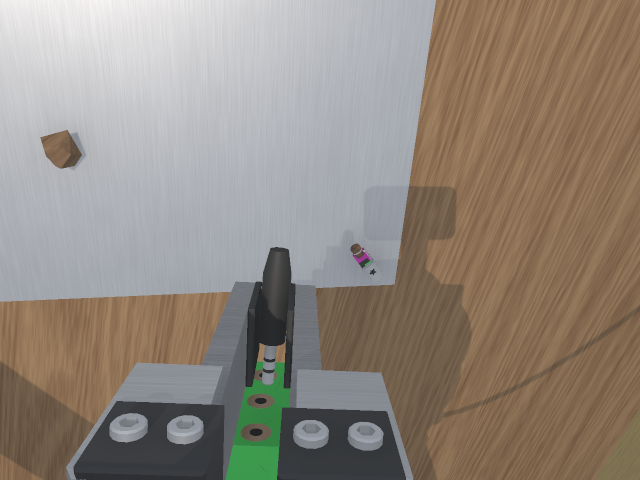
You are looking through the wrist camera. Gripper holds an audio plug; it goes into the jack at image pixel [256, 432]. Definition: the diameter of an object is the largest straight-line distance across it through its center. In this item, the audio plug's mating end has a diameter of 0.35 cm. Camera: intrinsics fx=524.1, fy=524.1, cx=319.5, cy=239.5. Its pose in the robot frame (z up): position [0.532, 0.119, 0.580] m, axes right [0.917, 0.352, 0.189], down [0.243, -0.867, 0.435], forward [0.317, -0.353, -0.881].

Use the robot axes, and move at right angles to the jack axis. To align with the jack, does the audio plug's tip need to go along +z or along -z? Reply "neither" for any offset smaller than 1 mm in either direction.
+z
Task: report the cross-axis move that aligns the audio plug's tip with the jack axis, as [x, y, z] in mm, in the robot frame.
[-4.8, 1.5, 12.2]
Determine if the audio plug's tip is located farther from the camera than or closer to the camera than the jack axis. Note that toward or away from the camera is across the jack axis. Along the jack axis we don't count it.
Farther
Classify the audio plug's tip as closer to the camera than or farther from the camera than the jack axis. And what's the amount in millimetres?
Farther, 12.9 mm
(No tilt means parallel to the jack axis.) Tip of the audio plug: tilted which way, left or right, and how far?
3° to the left
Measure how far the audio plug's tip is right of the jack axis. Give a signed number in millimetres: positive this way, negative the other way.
2.7
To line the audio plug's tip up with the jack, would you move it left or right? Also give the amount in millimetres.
Left, 2.7 mm
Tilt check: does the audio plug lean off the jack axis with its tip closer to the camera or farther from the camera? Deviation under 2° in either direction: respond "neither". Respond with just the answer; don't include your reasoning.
neither
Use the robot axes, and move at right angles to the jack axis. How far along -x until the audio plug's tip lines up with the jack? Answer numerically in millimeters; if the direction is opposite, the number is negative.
4.8
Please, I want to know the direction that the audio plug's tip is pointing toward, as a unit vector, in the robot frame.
[0.21, -0.96, 0.20]
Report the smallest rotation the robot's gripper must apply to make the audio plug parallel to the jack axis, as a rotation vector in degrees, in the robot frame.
[-1, 0, 2]
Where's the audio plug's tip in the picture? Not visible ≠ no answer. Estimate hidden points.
(267, 383)
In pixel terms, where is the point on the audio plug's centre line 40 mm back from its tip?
(279, 255)
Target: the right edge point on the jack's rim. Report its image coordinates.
(262, 432)
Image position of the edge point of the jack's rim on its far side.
(256, 428)
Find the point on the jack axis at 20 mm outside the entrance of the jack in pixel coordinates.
(258, 366)
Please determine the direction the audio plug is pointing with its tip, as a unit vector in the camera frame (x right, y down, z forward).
[-0.11, 0.97, 0.22]
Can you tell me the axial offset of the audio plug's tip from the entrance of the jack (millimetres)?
8.1 mm
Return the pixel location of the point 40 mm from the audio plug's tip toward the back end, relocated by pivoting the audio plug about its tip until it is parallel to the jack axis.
(272, 254)
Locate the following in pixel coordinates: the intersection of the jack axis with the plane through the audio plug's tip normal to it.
(257, 406)
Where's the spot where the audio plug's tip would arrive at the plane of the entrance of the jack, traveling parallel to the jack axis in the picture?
(266, 407)
